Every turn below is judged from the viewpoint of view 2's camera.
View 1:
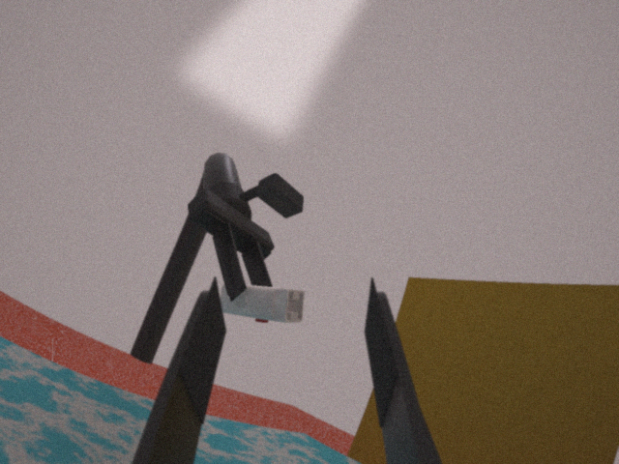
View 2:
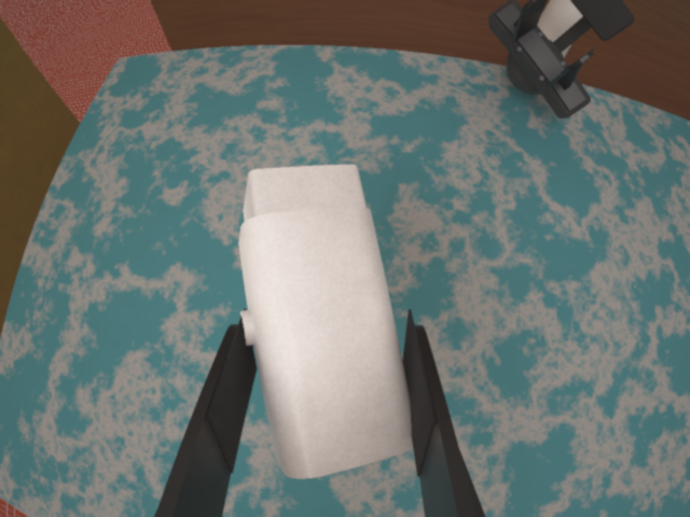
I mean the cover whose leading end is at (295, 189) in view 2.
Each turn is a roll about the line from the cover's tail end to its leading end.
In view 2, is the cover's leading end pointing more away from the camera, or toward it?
away

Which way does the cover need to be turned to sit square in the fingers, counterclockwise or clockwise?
counterclockwise

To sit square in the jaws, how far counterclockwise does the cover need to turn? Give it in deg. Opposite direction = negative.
17
